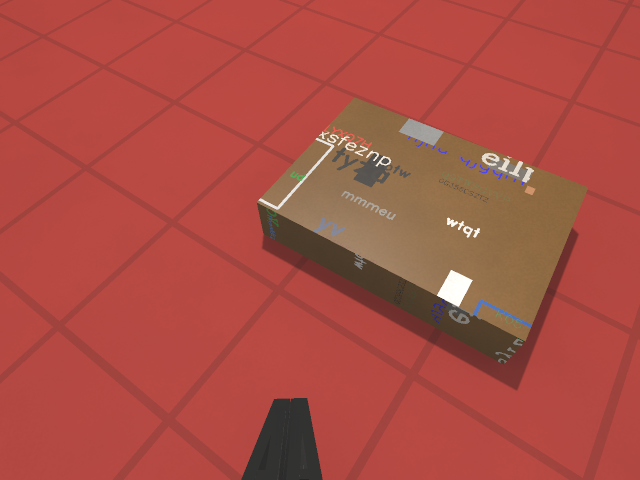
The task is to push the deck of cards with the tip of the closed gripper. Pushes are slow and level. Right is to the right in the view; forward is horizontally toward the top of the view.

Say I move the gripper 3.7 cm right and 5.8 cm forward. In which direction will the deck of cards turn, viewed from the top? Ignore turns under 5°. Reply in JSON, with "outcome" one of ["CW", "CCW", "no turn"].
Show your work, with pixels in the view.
The push goes from (291, 410) to (401, 238).
In the view, it goes mostly up.
The center of mass is at (418, 211).
The push's line passes through the center of mass.
Pushing up, through the center of mass, slides it with almost no turn.
Answer: {"outcome": "no turn"}

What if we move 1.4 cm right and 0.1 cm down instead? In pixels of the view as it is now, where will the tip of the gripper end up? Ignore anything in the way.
(341, 410)

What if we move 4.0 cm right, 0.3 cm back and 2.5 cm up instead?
(458, 392)

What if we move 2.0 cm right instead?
(361, 409)

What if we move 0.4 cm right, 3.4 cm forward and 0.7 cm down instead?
(307, 310)

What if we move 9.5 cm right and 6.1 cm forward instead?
(565, 231)
